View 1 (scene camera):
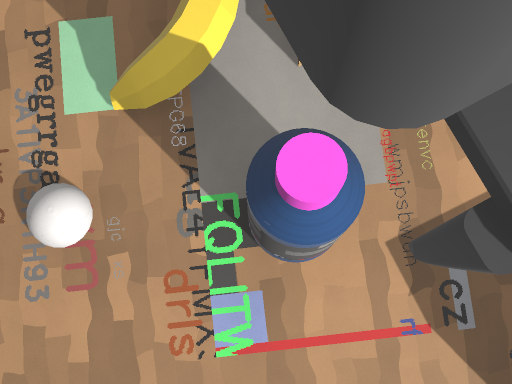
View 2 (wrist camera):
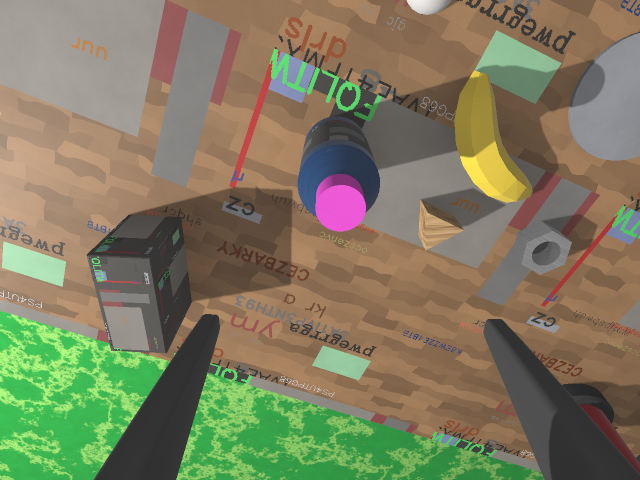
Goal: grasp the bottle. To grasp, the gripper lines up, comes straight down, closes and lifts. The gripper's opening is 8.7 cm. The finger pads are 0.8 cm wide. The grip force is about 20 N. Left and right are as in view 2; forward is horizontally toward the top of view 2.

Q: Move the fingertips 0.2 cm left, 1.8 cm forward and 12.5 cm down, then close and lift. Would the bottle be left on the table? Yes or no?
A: Yes

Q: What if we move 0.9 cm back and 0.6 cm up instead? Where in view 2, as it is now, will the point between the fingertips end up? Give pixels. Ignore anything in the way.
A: [351, 358]

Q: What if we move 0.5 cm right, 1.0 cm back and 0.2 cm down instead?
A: [363, 343]

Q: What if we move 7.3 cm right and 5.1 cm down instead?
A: [511, 249]

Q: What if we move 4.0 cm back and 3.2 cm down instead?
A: [344, 349]

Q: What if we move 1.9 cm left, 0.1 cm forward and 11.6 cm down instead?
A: [307, 192]

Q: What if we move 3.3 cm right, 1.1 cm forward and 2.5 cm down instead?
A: [439, 257]

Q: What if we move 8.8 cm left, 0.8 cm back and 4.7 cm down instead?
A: [147, 267]

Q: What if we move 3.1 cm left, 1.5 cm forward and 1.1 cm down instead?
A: [259, 267]
